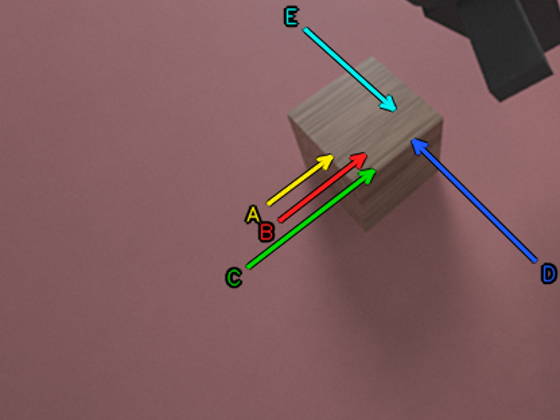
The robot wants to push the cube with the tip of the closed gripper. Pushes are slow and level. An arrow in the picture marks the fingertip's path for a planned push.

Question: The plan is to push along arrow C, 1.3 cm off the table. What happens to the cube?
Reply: It slides, and turns counterclockwise by about 30° (seen from above).
